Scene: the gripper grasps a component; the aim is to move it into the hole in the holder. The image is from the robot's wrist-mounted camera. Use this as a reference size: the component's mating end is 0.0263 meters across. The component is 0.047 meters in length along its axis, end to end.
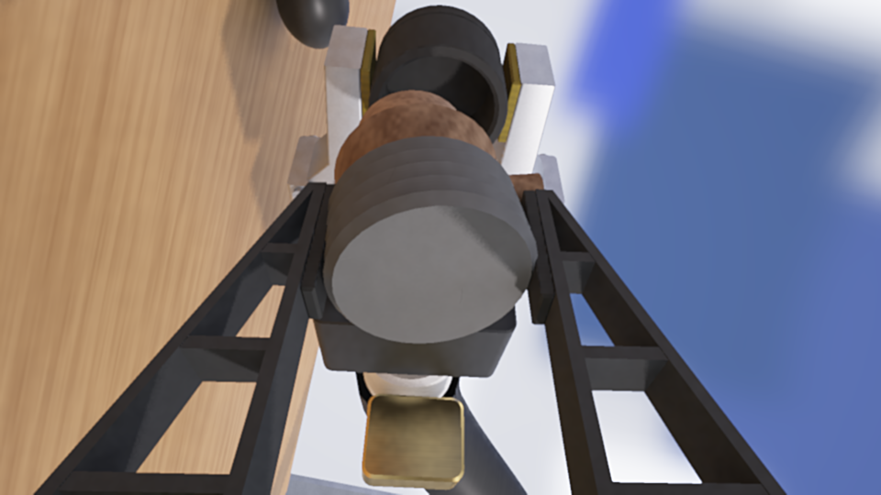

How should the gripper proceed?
Swing the component's rear end 7° to the left and 5° away from the viewer, pivoting on its tip. Move the component 6.4 mm to the right. Then slide it straight in.

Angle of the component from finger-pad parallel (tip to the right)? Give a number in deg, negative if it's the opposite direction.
-8

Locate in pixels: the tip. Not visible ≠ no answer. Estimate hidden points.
(410, 139)

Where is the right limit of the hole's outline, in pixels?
(494, 116)

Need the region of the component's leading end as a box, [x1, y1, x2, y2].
[358, 90, 462, 182]

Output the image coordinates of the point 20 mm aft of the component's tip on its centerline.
(418, 189)

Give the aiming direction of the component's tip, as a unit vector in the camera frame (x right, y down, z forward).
[-0.13, -0.69, 0.72]

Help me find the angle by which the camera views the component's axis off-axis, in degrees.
31

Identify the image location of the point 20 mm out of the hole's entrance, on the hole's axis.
(437, 160)

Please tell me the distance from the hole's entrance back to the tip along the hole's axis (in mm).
12.4

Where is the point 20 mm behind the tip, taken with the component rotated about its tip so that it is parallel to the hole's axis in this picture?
(406, 195)

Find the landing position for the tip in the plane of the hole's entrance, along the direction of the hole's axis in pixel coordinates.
(413, 111)
